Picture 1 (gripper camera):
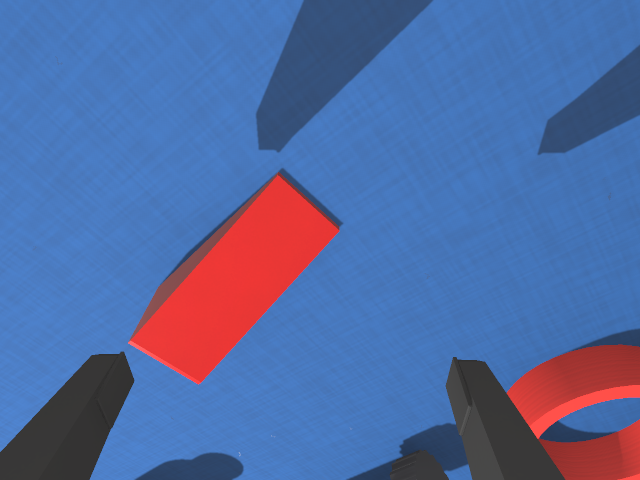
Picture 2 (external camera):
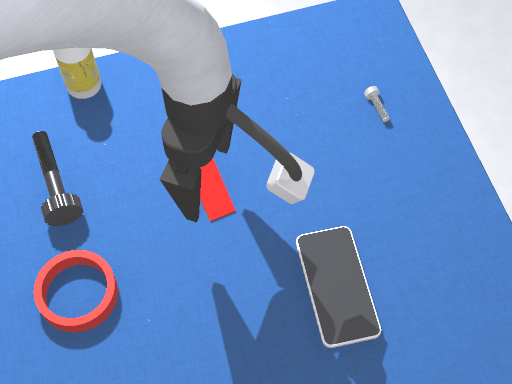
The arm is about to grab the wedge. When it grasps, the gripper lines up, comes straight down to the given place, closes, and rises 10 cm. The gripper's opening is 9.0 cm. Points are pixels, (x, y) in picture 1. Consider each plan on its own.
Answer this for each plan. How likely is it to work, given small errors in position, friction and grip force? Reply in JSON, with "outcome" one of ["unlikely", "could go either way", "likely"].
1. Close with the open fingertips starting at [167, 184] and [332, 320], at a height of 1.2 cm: {"outcome": "likely"}
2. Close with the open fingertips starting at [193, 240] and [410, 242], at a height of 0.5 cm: {"outcome": "unlikely"}
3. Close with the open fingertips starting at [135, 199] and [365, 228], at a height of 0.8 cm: {"outcome": "unlikely"}
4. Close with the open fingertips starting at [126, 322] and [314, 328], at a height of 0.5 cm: {"outcome": "unlikely"}
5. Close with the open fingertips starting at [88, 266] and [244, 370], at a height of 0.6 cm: {"outcome": "could go either way"}
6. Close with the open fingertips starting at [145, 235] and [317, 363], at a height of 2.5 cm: {"outcome": "unlikely"}
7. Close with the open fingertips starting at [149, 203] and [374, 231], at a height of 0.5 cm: {"outcome": "unlikely"}
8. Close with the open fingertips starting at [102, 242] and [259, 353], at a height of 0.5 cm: {"outcome": "likely"}
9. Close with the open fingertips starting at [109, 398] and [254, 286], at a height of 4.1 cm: {"outcome": "unlikely"}
